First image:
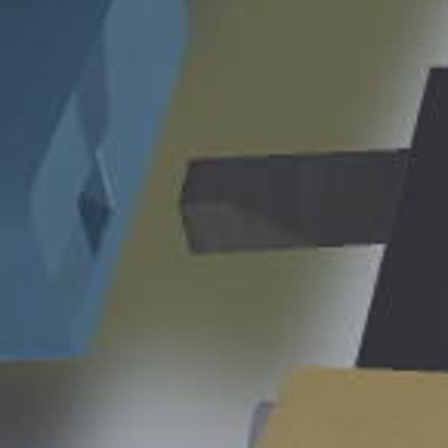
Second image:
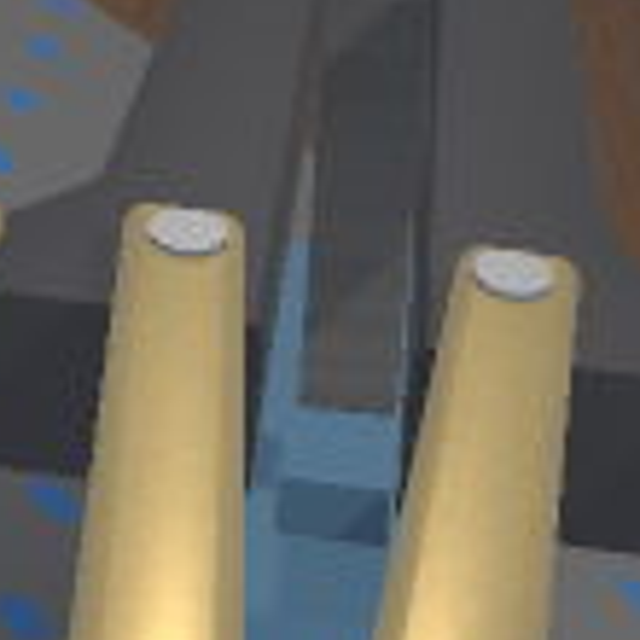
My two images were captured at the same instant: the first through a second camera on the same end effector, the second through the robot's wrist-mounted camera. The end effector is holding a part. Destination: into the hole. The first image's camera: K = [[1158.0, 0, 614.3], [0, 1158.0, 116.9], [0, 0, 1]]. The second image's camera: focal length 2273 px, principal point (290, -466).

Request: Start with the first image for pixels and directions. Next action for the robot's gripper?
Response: It's lined up and straight, so guide it straight in.
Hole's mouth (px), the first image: (97, 205)
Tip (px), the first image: (189, 206)
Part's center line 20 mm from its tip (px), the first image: (364, 197)
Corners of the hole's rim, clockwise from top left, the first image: (98, 150), (114, 208), (95, 261), (78, 202)
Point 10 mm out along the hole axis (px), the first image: (187, 203)
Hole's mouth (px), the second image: (331, 507)
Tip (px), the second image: (348, 390)
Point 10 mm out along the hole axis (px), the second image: (344, 391)
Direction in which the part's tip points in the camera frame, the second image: [-0.07, 0.99, 0.10]
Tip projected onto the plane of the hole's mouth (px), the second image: (335, 509)
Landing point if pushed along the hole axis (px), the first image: (97, 208)
